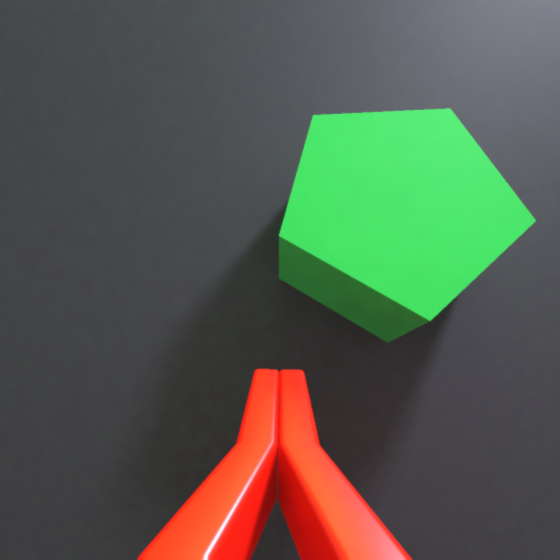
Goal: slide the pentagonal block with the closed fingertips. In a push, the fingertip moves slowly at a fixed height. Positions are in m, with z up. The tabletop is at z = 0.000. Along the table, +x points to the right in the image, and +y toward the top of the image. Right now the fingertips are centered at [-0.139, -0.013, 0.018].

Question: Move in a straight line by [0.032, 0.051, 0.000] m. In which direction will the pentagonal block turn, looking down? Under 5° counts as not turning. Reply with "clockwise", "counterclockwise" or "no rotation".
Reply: no rotation

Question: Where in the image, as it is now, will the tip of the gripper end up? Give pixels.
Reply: [375, 232]

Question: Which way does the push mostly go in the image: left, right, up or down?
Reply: up
